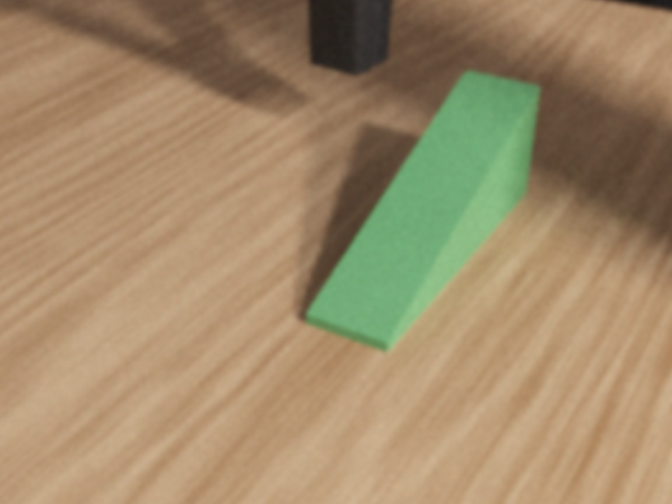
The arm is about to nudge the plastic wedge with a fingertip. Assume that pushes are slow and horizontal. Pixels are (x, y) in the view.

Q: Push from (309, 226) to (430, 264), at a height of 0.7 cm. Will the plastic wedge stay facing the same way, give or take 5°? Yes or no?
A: No
